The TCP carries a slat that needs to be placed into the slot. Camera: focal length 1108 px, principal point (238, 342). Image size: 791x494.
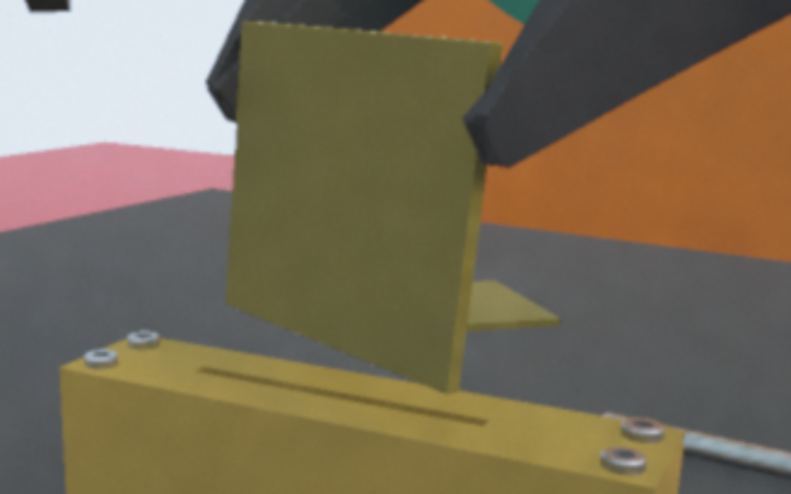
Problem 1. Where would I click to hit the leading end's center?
(329, 343)
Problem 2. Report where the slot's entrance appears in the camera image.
(332, 394)
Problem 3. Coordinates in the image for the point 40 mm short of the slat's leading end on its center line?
(351, 94)
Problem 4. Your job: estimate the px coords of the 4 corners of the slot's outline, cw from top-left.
(194, 371), (203, 366), (489, 420), (483, 426)
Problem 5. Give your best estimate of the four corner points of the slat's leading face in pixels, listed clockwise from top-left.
(225, 304), (236, 303), (458, 392), (446, 395)
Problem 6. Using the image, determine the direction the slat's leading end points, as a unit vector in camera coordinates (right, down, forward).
[-0.06, 0.95, 0.29]
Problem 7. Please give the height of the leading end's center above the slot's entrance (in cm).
1.1 cm
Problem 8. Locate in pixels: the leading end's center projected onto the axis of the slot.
(334, 332)
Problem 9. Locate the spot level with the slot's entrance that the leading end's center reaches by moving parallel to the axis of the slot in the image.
(327, 407)
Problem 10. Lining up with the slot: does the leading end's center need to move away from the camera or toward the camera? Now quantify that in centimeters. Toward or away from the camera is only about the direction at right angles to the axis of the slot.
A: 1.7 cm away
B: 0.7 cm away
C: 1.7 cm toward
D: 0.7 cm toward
B
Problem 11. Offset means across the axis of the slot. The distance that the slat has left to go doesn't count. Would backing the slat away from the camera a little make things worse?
No
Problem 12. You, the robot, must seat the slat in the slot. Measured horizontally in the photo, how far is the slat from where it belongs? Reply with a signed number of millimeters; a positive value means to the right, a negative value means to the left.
-1 mm
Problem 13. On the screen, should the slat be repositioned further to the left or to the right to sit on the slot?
It should be repositioned further to the right.
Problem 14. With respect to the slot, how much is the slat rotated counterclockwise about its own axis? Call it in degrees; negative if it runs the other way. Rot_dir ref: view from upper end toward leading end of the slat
-22
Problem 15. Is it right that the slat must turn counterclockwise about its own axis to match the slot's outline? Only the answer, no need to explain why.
yes
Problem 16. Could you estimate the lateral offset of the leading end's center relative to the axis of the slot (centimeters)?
0.7 cm
